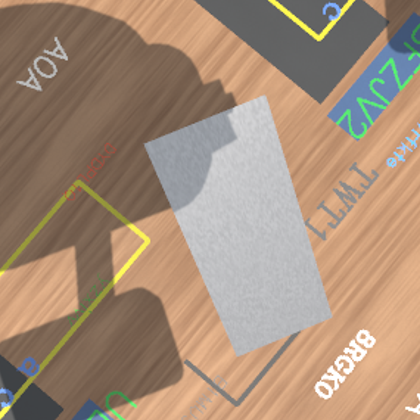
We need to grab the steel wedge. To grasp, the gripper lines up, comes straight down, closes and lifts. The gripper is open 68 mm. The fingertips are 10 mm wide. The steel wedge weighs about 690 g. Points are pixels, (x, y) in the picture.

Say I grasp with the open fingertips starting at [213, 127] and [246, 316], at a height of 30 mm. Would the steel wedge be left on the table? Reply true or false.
true
